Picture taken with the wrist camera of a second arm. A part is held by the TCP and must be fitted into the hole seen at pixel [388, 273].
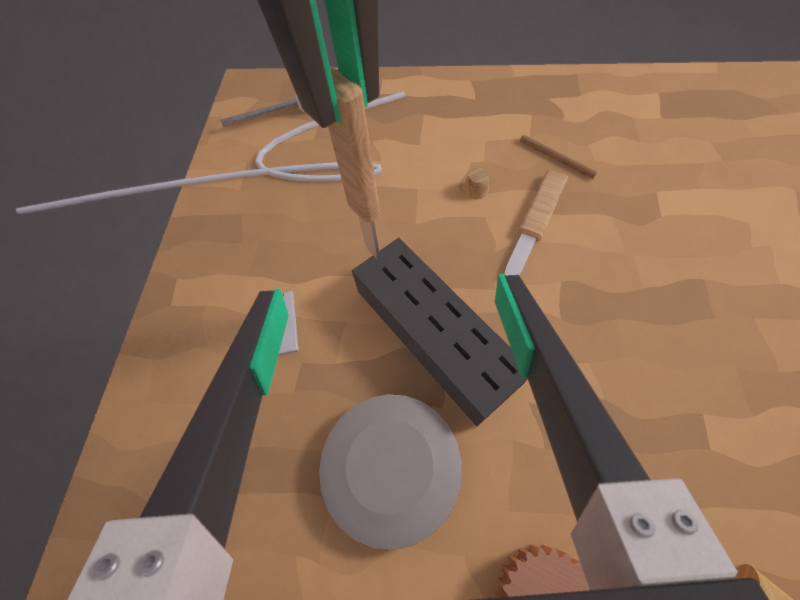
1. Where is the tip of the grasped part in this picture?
x=373, y=254

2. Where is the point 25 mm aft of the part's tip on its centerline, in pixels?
x=368, y=228

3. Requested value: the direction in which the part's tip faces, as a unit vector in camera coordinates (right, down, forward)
[0.04, 0.44, 0.89]

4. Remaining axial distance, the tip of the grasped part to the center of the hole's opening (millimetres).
28.5 mm

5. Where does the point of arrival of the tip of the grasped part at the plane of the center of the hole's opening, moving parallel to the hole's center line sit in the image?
x=378, y=278

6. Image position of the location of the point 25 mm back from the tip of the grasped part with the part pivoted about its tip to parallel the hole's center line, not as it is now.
x=368, y=228

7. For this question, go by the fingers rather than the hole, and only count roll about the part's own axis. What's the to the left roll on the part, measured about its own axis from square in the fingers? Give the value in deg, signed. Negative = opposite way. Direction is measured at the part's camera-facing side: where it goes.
-1

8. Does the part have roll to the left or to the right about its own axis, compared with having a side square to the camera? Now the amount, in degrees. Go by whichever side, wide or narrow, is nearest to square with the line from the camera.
right, 29°

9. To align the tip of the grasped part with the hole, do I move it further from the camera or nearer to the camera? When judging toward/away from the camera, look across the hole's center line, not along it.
further

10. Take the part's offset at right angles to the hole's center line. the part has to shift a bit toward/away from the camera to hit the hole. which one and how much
away, 2.1 mm

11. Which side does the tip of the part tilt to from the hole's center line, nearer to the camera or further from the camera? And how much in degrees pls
0°
